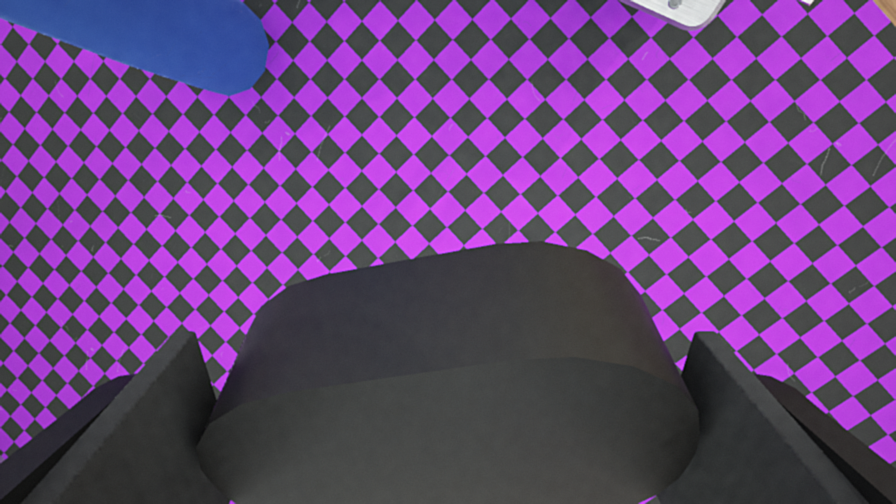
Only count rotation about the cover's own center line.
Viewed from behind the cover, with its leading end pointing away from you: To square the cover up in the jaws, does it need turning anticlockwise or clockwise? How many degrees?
Clockwise, 13°
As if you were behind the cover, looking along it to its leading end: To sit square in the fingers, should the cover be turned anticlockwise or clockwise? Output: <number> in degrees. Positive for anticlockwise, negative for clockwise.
-13
